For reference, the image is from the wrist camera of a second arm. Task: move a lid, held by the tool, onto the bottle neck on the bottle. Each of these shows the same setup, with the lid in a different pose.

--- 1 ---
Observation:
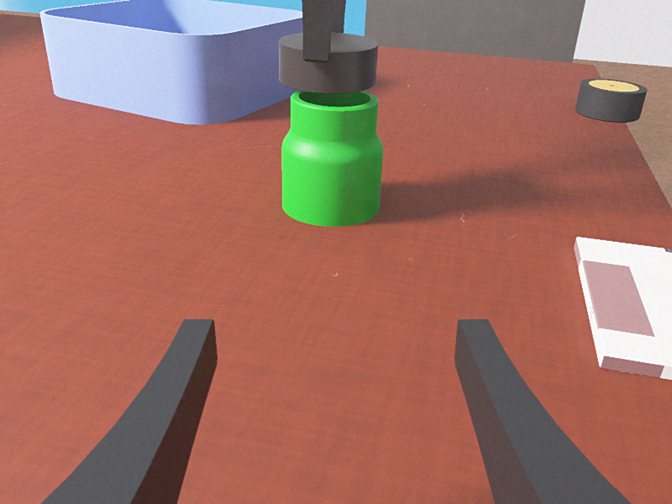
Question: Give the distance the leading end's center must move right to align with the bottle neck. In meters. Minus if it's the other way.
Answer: +0.003
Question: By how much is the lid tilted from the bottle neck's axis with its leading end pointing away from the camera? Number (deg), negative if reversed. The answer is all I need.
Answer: +1
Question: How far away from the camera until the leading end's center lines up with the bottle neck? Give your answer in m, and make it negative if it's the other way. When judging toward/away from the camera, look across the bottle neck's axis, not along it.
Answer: -0.007
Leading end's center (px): [327, 80]
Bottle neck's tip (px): [334, 97]
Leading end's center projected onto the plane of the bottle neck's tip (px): [327, 93]
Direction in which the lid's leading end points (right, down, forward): [-0.03, 0.87, 0.50]

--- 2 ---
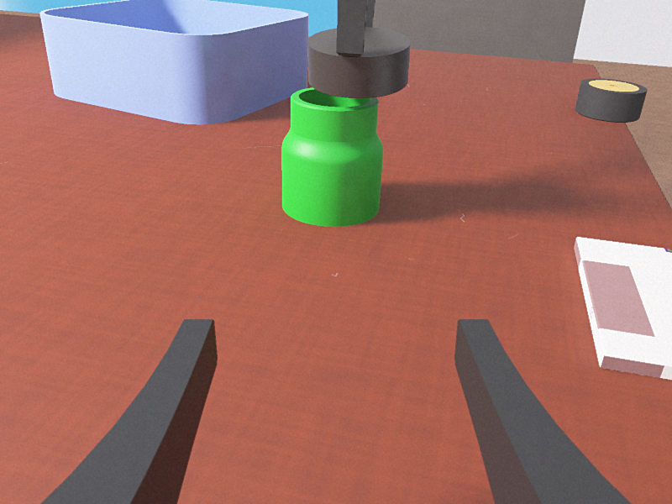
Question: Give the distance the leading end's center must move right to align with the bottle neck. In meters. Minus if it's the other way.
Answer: -0.010
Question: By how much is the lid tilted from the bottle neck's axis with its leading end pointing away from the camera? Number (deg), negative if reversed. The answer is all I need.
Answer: +7
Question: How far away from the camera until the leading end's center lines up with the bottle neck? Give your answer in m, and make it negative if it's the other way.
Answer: +0.001
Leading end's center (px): [358, 80]
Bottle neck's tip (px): [334, 97]
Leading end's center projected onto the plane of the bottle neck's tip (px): [357, 98]
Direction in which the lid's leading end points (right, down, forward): [0.00, 0.82, 0.57]

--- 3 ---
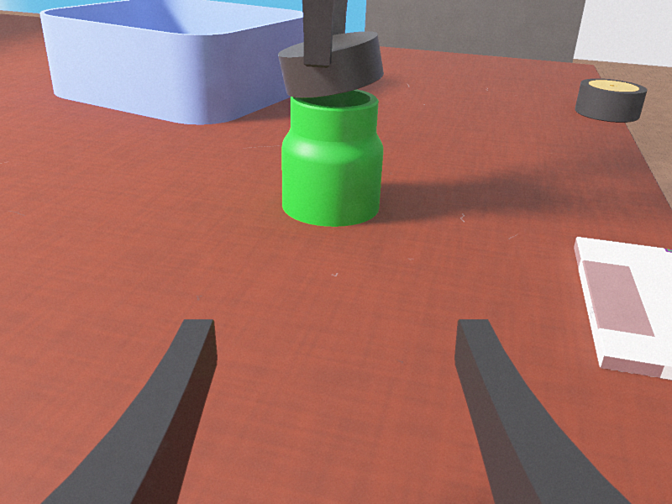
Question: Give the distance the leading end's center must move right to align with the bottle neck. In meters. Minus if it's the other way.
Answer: 0.000
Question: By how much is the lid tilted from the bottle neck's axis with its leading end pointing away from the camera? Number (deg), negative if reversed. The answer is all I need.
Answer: -1
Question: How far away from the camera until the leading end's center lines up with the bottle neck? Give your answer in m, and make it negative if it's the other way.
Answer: 0.000
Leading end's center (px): [335, 83]
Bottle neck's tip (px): [334, 97]
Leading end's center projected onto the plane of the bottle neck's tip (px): [334, 97]
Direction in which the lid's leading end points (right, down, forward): [0.19, 0.87, 0.45]

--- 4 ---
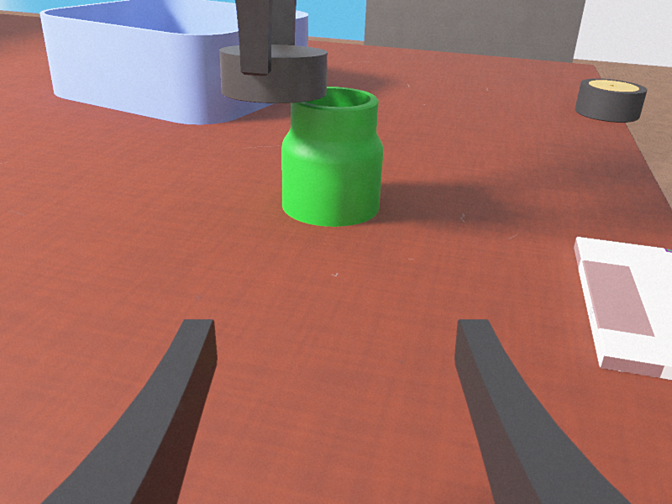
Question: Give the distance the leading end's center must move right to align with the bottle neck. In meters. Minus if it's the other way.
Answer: +0.026
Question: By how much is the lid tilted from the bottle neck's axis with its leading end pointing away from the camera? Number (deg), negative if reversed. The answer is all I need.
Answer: -4
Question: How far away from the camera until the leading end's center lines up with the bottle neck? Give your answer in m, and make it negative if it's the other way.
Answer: +0.016
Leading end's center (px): [274, 93]
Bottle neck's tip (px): [334, 97]
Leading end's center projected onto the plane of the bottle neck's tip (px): [274, 105]
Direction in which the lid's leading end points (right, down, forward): [-0.03, 0.91, 0.41]

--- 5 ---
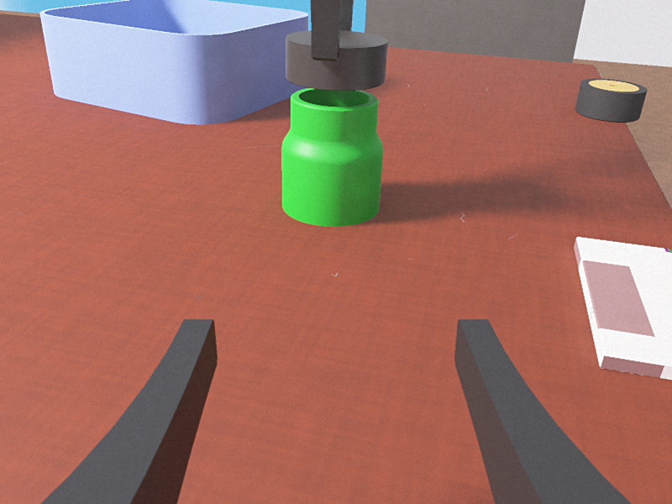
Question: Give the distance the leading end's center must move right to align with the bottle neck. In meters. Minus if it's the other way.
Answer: 0.000
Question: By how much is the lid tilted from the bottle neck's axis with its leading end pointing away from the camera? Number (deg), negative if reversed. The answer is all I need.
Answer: 0
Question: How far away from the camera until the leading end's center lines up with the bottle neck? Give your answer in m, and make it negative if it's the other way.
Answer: 0.000
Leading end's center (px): [335, 78]
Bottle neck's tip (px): [334, 97]
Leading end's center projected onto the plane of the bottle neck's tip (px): [334, 97]
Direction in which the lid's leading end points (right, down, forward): [-0.04, 0.88, 0.48]

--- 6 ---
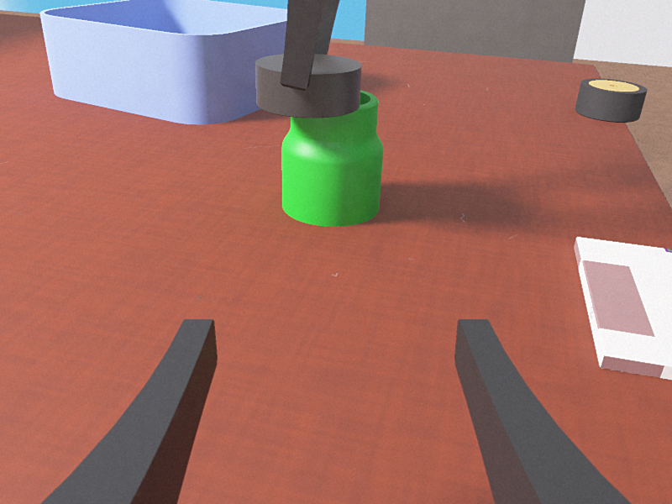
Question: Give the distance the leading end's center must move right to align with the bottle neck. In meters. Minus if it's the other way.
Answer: +0.011
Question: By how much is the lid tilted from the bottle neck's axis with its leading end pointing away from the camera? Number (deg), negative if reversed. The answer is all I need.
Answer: -1
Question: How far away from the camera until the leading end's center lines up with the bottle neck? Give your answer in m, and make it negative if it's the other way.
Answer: +0.015
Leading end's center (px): [308, 104]
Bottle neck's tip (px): [334, 97]
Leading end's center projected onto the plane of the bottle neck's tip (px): [308, 105]
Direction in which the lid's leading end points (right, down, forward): [-0.03, 0.89, 0.46]

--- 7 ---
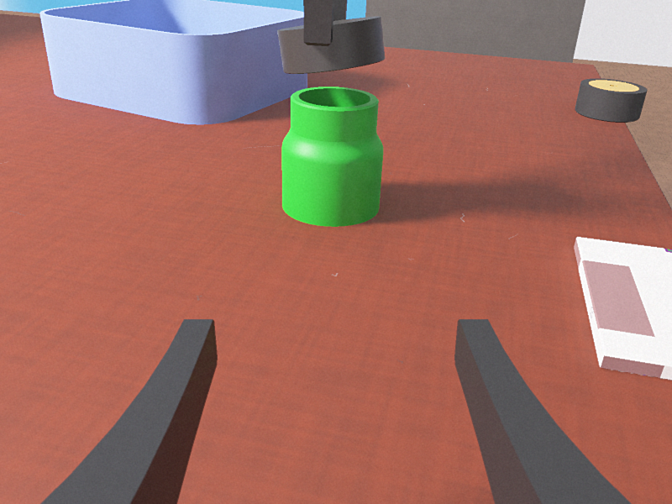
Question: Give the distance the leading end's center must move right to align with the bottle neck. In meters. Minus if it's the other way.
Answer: +0.001
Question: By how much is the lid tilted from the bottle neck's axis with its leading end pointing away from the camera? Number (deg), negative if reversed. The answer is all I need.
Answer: -6
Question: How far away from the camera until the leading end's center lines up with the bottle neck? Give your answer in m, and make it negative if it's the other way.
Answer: +0.005
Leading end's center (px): [334, 65]
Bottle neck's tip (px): [334, 97]
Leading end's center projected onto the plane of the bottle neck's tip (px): [332, 100]
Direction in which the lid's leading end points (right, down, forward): [0.12, 0.92, 0.38]

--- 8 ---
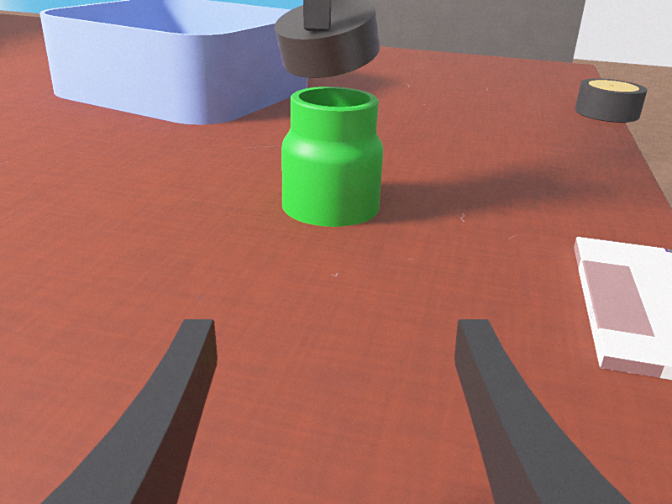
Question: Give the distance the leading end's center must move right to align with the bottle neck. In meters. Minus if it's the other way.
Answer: +0.002
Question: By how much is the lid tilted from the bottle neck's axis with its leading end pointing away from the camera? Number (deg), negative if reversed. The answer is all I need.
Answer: +13
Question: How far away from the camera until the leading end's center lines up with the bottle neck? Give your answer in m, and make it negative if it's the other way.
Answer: -0.007
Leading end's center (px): [331, 55]
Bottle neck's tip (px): [334, 97]
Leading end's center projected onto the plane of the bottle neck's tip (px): [329, 93]
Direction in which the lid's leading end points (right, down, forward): [0.17, 0.74, 0.65]
